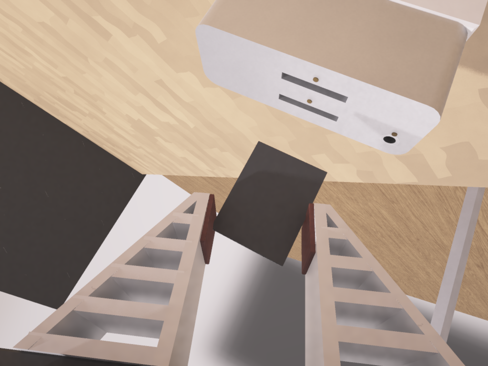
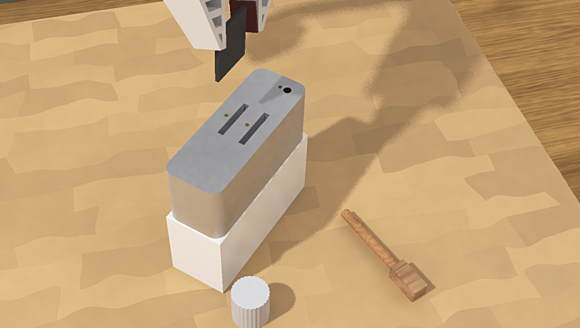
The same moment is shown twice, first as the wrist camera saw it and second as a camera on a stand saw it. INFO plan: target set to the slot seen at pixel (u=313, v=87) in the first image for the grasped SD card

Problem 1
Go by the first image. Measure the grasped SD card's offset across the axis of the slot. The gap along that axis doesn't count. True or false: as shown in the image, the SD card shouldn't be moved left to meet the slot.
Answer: False
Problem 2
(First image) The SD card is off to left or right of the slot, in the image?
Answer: Right
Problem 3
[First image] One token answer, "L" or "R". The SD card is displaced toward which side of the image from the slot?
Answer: R
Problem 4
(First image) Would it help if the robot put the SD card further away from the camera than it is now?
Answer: Yes
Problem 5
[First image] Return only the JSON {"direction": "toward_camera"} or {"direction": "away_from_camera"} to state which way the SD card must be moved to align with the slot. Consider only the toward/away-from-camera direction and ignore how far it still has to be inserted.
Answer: {"direction": "away_from_camera"}
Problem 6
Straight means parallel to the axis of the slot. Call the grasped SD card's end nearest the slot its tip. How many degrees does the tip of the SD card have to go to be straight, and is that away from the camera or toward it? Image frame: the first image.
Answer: 4°, away from the camera
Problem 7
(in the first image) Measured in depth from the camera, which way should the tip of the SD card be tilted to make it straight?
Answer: Away from the camera
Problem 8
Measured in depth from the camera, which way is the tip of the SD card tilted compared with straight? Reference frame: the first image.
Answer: Toward the camera
